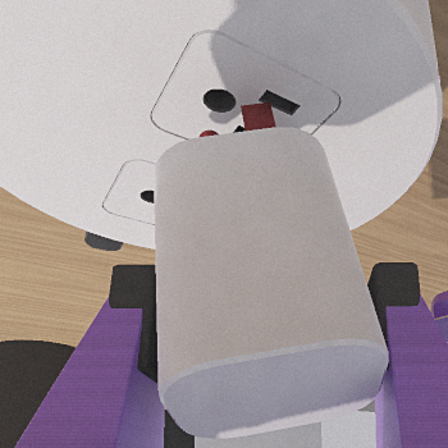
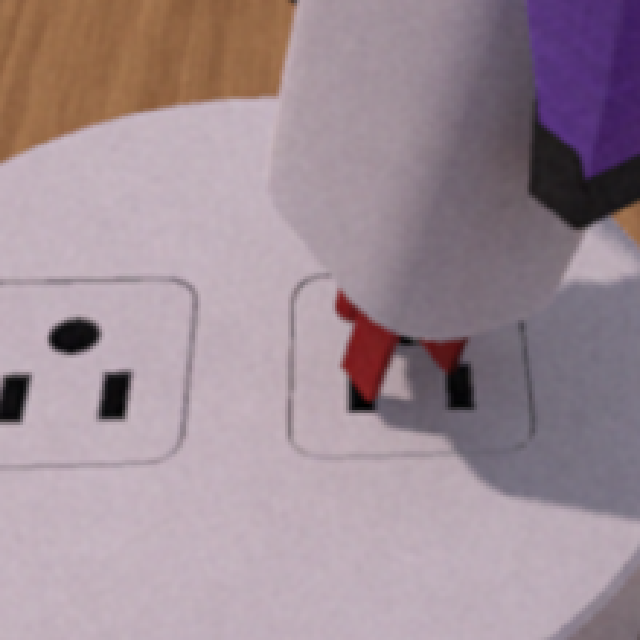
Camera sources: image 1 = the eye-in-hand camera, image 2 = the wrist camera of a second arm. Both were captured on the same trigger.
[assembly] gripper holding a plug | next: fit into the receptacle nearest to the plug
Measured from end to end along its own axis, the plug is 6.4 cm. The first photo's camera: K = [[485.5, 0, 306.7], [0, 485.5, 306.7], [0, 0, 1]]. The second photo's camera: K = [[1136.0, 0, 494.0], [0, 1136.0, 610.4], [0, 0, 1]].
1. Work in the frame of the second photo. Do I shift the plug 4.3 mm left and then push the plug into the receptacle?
Not yet. That move goes the wrong way. Swing the plug's back end 17 degrees left, pivoting on its tip. Roll it 34 degrees clockwise, as seen from its back end. Shift the plug 4.3 mm right. Then slide it straight in.
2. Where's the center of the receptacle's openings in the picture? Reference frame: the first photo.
(244, 111)
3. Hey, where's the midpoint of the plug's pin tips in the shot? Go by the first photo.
(235, 134)
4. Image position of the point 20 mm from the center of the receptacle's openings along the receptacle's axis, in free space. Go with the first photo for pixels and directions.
(242, 190)
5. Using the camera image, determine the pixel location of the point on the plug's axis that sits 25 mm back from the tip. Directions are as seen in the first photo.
(249, 214)
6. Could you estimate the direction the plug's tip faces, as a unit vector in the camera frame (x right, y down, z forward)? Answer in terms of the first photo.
[-0.18, -0.82, 0.54]
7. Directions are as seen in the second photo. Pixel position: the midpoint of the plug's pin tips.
(375, 343)
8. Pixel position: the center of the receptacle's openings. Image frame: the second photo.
(409, 358)
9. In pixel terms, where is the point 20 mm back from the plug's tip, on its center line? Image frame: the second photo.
(417, 220)
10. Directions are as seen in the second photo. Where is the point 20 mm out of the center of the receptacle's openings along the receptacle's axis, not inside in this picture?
(405, 235)
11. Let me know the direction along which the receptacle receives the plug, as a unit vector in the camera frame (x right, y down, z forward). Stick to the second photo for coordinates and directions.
[-0.04, 0.54, 0.84]
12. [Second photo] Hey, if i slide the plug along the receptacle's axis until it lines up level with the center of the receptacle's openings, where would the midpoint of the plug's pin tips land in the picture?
(377, 360)
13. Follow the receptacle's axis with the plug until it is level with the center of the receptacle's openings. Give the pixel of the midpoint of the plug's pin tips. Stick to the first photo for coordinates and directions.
(236, 123)
